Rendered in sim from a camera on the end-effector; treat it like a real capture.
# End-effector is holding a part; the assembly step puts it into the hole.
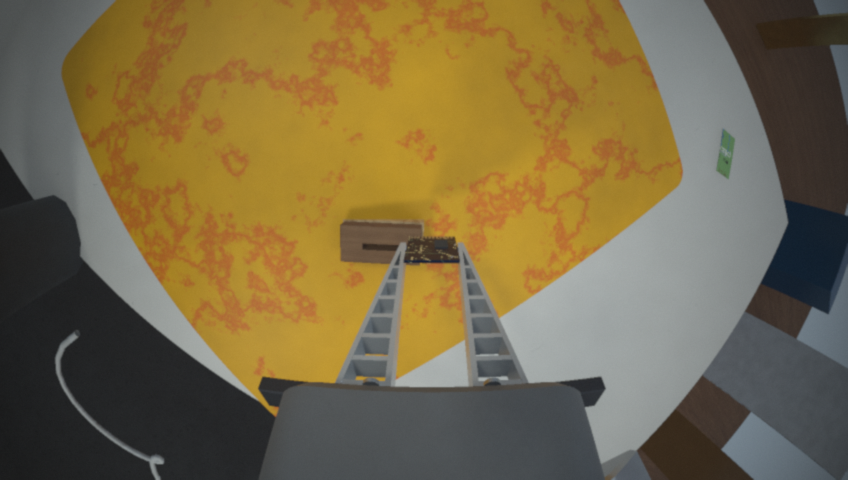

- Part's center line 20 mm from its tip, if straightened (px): [432, 247]
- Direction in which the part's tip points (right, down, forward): [0.00, -0.29, 0.96]
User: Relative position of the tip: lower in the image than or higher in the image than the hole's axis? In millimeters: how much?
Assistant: 8.0 mm higher
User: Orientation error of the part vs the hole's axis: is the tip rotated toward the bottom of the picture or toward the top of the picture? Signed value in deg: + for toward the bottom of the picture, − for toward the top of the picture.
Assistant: -2.6
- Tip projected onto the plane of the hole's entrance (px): [432, 234]
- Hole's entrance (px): [385, 247]
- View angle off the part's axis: 16.1°
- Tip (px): [432, 237]
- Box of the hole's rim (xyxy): [362, 243, 408, 251]
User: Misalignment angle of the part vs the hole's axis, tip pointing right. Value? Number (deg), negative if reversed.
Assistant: 0.2
